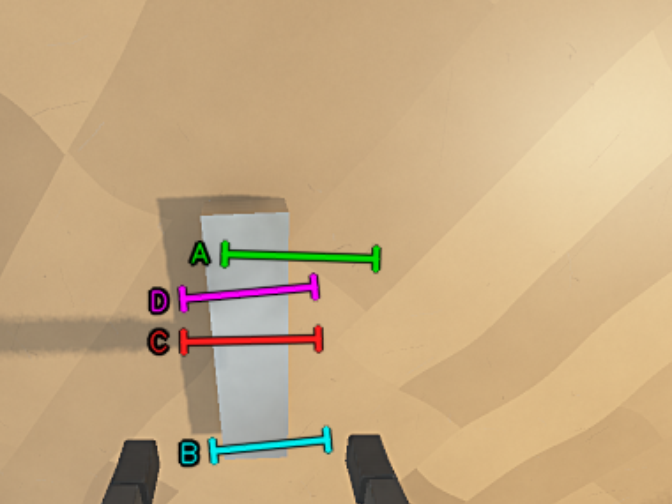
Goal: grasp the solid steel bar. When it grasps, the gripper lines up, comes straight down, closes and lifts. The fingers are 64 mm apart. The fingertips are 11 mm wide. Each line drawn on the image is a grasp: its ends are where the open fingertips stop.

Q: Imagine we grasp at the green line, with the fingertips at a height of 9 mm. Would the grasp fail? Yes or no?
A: Yes
